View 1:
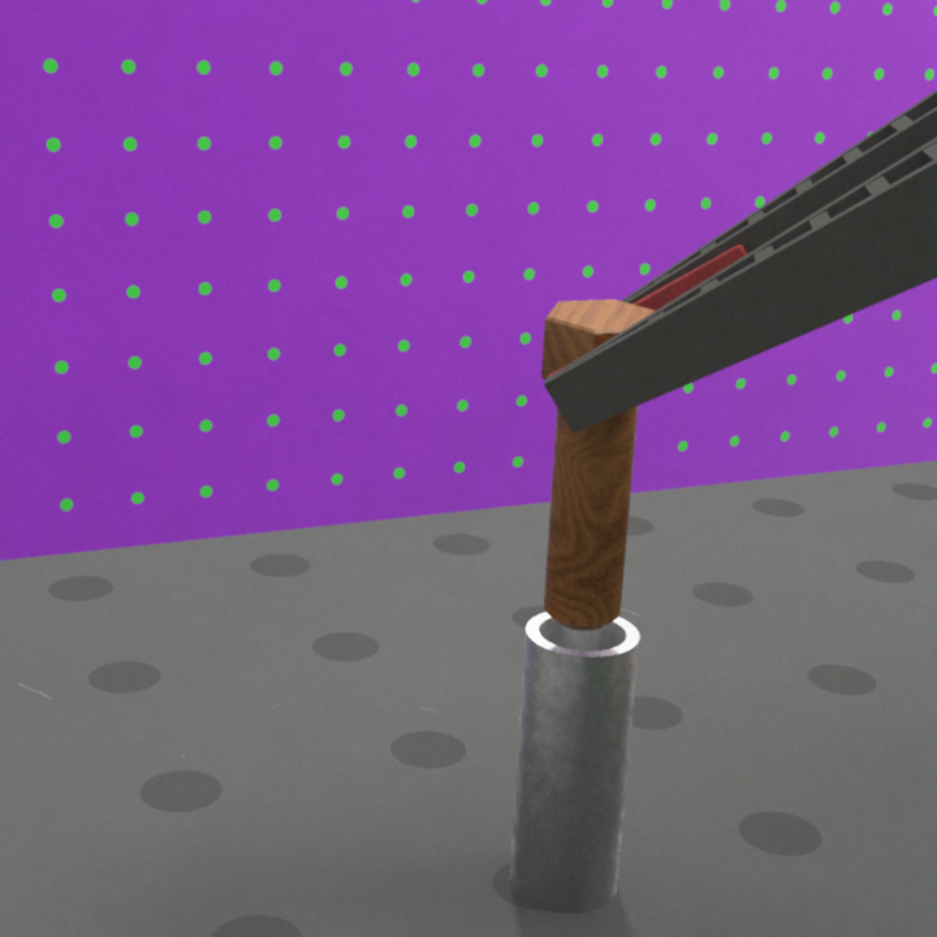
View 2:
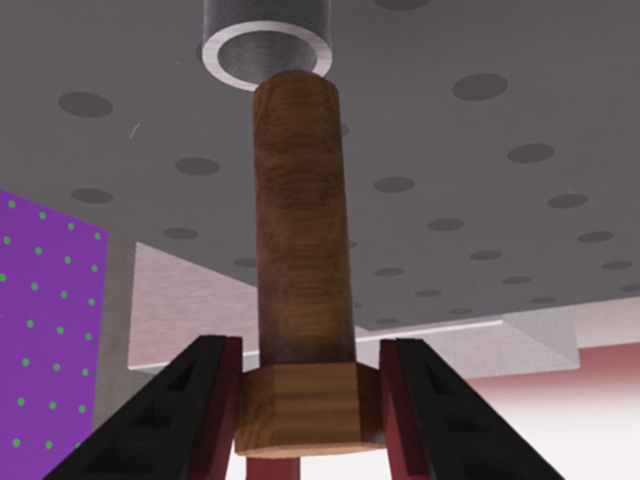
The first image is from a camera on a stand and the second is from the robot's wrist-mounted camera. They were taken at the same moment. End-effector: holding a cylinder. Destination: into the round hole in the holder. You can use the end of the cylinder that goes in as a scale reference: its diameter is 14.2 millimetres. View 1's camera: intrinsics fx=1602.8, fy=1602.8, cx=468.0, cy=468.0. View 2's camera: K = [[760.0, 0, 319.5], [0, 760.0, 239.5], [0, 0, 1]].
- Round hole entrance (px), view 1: [582, 632]
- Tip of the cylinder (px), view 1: [581, 618]
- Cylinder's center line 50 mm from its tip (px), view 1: [601, 360]
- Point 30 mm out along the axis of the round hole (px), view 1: [594, 482]
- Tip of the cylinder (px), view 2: [295, 86]
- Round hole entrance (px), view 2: [267, 59]
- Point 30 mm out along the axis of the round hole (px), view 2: [265, 229]
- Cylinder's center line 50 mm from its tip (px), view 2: [309, 392]
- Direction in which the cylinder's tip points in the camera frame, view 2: [-0.05, -0.94, 0.32]
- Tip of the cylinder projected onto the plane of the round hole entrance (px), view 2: [295, 60]
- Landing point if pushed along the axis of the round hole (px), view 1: [579, 642]
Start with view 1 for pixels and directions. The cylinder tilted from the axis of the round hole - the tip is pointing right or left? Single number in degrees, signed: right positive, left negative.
0.0
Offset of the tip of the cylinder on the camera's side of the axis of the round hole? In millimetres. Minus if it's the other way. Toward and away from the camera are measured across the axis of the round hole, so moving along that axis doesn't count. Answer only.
+5
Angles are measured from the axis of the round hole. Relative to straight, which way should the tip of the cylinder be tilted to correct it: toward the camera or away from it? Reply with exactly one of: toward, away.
toward
